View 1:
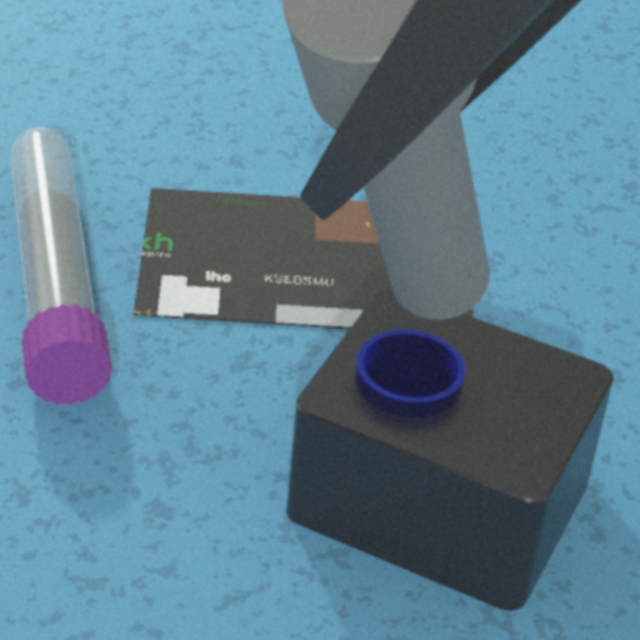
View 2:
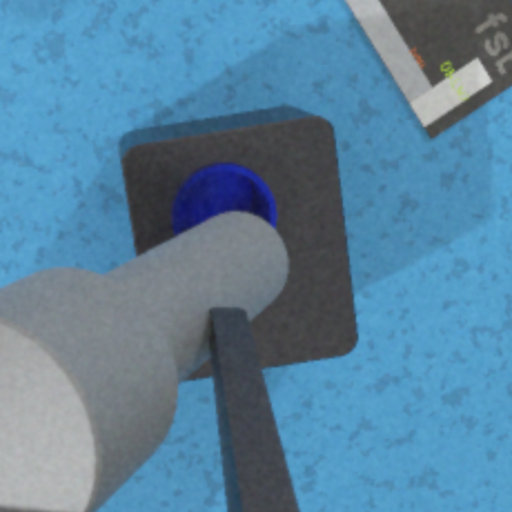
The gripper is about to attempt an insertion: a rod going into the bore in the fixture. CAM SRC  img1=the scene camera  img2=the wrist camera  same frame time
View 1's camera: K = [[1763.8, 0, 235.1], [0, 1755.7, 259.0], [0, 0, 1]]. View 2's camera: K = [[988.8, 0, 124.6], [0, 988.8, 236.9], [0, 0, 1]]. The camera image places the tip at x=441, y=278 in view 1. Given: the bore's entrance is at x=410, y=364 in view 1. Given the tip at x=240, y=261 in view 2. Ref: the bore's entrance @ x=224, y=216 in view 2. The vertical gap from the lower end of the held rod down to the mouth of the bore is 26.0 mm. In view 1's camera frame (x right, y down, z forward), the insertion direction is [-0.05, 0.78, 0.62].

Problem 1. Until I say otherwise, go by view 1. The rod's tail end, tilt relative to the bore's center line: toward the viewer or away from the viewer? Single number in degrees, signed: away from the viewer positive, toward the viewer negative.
-23
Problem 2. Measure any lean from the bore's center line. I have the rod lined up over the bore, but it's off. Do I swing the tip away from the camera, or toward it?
Toward the camera.
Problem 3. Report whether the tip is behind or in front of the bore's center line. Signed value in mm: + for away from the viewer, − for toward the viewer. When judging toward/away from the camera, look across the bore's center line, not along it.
-1.9
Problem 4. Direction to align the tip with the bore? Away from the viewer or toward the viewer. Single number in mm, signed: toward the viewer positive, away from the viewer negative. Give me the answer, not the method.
-1.9
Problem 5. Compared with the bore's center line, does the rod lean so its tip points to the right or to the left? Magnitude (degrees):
right, 11°
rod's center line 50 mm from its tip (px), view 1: x=408, y=143
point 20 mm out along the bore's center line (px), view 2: x=236, y=234
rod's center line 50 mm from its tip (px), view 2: x=139, y=330
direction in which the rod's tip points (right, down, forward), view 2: [0.41, -0.19, 0.89]
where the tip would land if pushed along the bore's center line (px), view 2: x=223, y=234
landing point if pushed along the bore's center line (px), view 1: x=426, y=373
